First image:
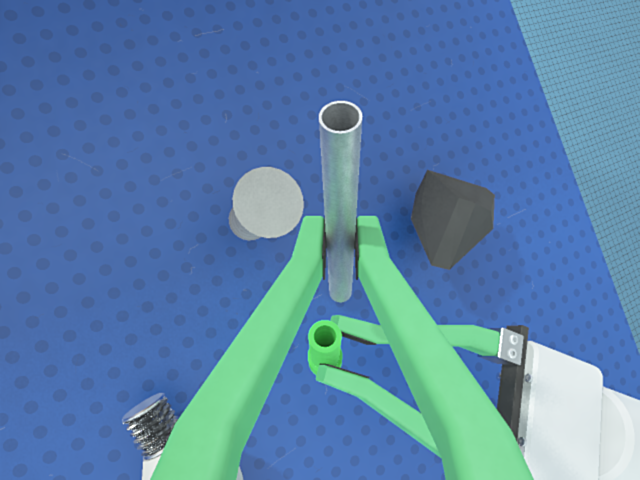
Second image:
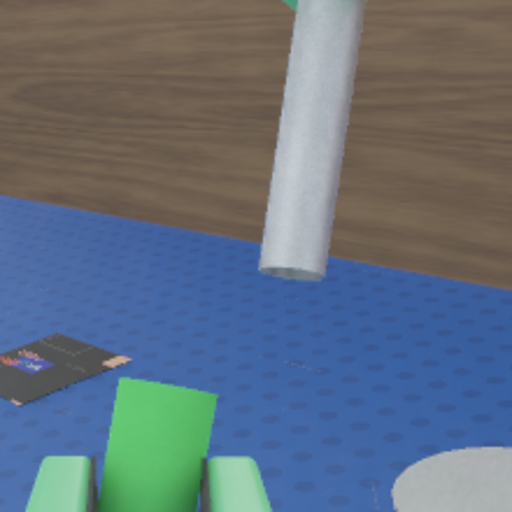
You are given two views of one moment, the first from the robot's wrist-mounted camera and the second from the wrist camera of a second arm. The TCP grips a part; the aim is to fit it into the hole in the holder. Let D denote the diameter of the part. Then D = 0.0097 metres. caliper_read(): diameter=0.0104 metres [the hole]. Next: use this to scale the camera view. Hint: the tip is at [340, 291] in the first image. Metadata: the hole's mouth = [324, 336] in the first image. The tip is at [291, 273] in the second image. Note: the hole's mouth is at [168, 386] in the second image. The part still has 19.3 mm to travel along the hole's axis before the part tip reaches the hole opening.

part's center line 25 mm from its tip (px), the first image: [340, 267]
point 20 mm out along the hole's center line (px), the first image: [324, 321]
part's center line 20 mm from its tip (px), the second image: [311, 137]
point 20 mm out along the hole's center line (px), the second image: [192, 255]
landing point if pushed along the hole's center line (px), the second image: [267, 403]
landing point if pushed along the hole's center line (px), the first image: [339, 308]

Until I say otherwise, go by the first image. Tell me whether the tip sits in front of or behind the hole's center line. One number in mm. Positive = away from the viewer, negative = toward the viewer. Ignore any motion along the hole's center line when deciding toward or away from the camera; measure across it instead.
13.8

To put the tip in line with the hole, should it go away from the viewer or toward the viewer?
toward

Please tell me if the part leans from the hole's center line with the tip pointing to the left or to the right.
right

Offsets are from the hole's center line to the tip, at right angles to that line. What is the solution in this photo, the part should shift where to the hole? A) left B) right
A

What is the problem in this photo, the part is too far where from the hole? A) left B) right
B

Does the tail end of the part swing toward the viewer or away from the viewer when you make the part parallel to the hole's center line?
away
